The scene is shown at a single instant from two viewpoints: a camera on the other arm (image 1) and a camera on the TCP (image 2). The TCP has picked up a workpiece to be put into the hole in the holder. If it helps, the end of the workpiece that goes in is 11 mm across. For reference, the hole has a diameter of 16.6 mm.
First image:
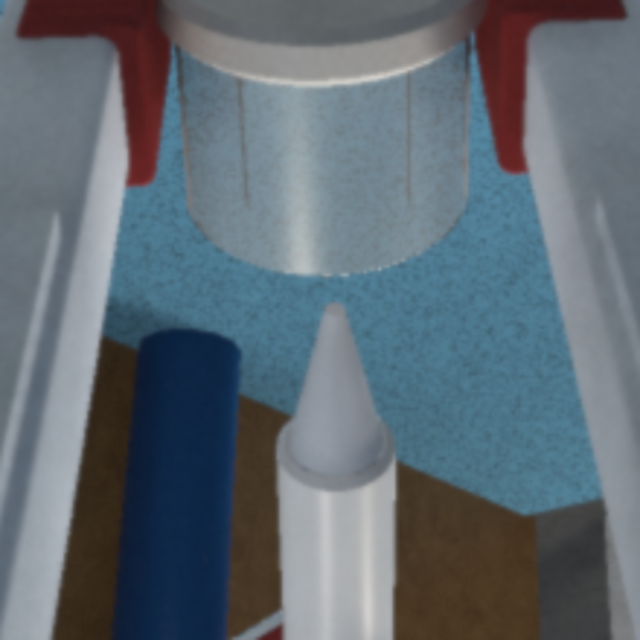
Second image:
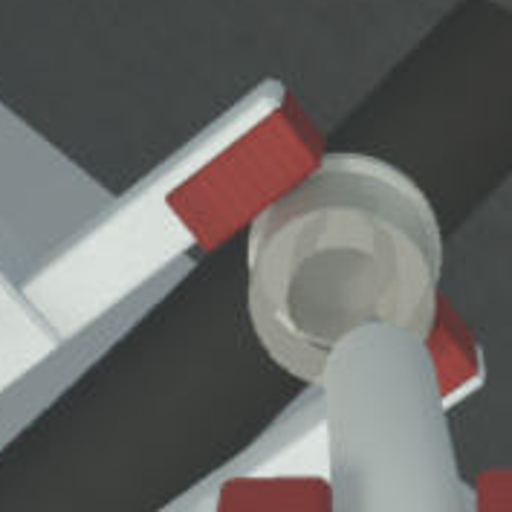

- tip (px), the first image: [334, 309]
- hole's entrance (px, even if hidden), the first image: [327, 192]
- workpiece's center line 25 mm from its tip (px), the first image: [336, 470]
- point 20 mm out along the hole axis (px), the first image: [332, 347]
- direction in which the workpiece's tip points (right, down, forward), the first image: [0.00, -0.84, -0.54]
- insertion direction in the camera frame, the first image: [-0.02, -0.87, -0.50]
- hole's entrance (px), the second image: [342, 301]
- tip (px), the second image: [372, 321]
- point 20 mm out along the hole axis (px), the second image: [340, 349]
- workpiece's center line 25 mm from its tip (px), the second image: [381, 387]
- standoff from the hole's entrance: 19.6 mm
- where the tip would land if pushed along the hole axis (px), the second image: [373, 276]
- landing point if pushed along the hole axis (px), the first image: [330, 159]
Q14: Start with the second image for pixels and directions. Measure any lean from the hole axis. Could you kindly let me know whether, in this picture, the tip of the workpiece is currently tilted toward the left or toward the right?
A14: The tip is tilted toward the left.
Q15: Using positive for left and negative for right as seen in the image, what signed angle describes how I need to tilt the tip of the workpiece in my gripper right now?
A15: -3°
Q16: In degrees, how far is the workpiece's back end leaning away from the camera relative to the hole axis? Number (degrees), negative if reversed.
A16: -1
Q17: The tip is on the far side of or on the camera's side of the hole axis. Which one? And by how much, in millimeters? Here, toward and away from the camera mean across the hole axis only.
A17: 4.0 mm to the camera's side
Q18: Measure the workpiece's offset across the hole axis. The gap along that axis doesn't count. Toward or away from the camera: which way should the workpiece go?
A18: Away from the camera
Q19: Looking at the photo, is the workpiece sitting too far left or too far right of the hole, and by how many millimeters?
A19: Too far right, 4.4 mm
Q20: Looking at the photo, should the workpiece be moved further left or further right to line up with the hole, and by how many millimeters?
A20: Further left, 4.4 mm
